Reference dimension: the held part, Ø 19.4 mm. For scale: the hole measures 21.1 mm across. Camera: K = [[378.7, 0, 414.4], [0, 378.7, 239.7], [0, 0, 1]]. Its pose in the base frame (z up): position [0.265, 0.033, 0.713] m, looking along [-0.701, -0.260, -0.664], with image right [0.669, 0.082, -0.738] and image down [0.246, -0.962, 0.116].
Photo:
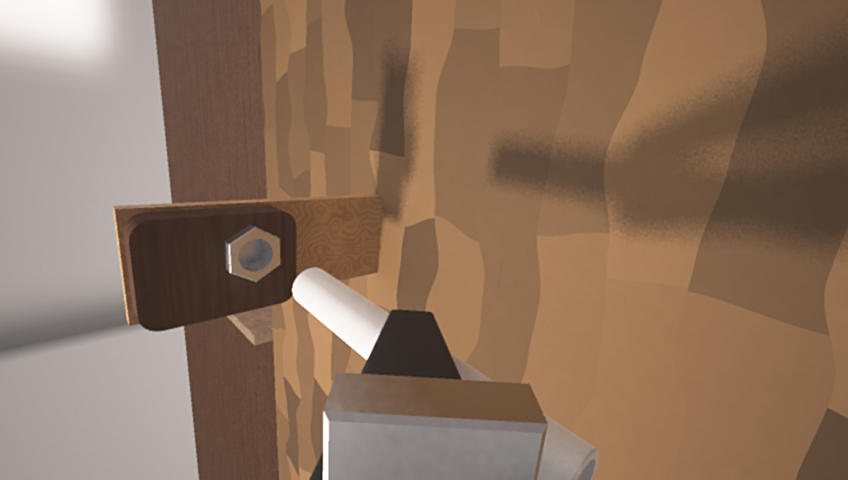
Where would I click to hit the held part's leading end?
[311, 286]
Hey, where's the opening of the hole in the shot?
[256, 255]
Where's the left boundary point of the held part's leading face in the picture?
[292, 292]
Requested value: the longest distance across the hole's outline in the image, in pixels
36 px
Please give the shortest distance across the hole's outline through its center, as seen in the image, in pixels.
31 px
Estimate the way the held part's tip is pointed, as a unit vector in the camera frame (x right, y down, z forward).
[-0.67, -0.27, 0.69]
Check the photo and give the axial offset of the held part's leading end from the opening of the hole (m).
0.0663 m
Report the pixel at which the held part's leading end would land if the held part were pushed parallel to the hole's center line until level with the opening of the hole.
[260, 250]
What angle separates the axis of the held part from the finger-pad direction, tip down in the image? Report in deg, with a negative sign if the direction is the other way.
-2
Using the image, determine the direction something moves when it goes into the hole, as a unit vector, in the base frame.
[-1.00, 0.00, 0.00]
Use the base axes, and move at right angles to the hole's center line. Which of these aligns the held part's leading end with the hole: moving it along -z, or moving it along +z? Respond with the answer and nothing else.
+z
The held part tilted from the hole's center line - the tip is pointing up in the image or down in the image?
Up
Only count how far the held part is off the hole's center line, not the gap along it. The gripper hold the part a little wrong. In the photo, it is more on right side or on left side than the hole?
Right side
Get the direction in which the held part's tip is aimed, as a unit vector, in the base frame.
[-1.00, 0.03, 0.00]
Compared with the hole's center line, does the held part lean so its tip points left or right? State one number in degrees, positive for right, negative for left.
0
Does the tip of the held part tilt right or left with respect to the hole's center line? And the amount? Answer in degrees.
0°
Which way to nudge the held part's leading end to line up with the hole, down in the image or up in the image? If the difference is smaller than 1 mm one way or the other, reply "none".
Down
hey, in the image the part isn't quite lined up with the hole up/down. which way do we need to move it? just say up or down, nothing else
down
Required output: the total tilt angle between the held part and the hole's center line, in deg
2°
